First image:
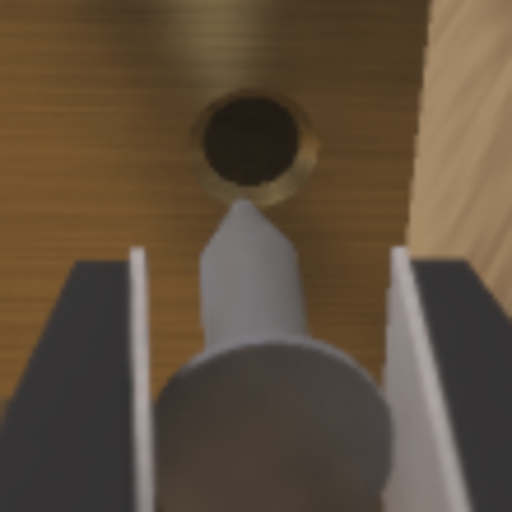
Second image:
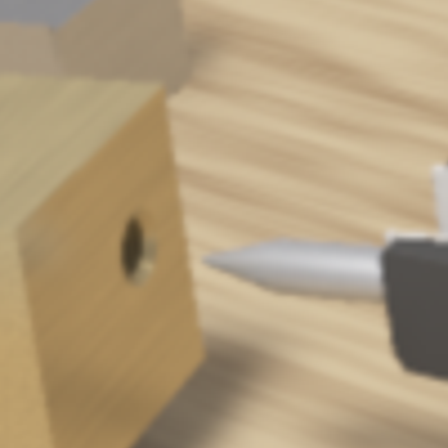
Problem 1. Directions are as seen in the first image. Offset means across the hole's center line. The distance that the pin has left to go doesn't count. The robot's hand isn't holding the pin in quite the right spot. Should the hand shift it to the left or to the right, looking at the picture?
It should shift it to the right.

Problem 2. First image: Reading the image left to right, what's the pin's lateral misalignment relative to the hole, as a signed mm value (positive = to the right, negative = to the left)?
-1 mm
